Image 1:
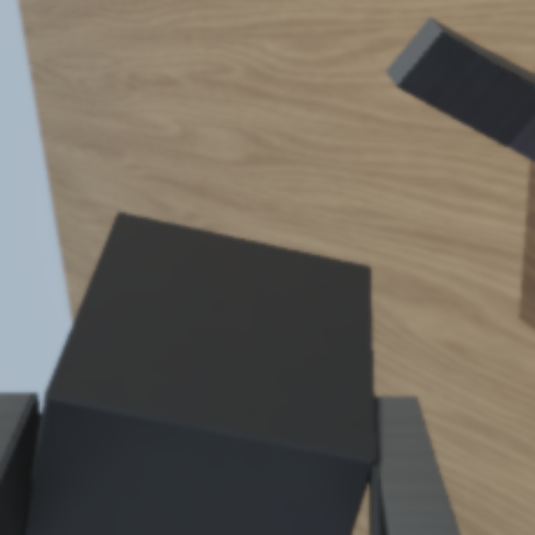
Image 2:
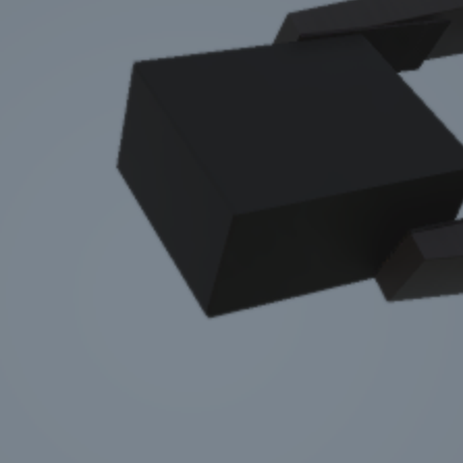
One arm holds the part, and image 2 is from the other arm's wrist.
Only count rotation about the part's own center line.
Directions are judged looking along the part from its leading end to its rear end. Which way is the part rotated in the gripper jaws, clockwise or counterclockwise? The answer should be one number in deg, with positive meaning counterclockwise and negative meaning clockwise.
13
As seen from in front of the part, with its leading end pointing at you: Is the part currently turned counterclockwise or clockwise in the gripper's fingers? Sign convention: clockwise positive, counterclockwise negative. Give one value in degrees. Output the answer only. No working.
-13
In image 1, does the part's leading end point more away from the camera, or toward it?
Away
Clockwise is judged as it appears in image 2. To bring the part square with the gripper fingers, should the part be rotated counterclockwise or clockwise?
Clockwise
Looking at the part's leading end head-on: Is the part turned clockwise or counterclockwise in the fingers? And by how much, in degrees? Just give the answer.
13° counterclockwise
